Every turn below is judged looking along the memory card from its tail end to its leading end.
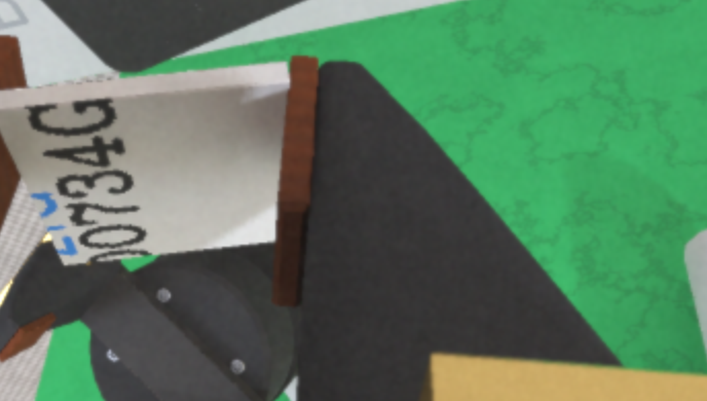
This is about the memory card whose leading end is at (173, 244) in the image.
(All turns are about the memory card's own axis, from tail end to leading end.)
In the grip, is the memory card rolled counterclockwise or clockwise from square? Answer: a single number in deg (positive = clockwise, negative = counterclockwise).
-12
